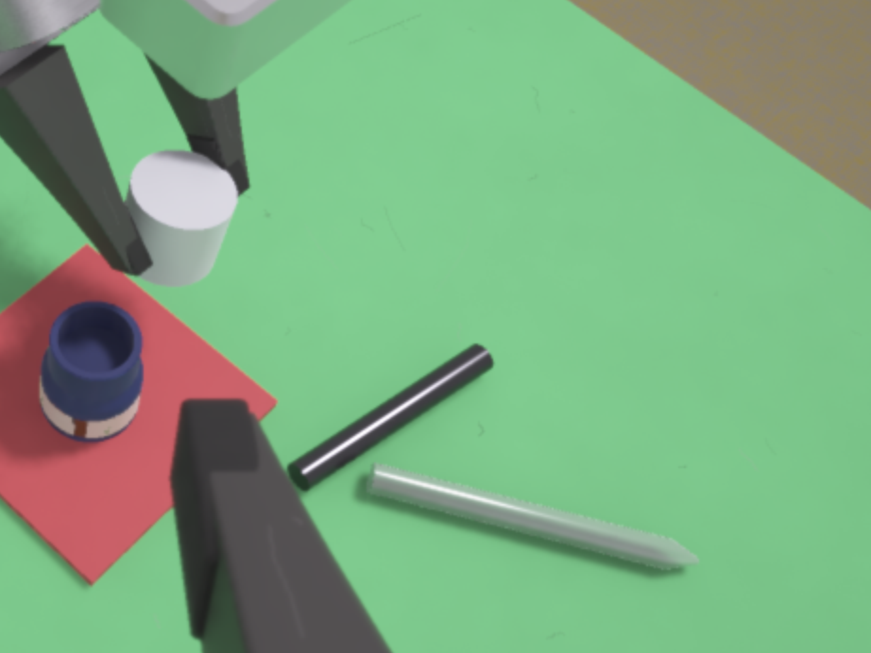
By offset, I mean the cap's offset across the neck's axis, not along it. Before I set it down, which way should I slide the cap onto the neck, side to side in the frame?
Left

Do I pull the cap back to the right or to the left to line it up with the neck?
left

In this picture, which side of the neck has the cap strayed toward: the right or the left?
It has strayed toward the right.

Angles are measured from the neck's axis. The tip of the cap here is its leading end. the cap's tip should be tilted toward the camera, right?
no

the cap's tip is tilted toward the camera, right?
yes

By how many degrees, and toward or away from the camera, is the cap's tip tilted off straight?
6 degrees, toward the camera.

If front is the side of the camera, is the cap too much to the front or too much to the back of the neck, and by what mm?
Too much to the back, 36.3 mm.

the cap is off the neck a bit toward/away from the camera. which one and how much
away, 36.3 mm

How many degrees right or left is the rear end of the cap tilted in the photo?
5° right.
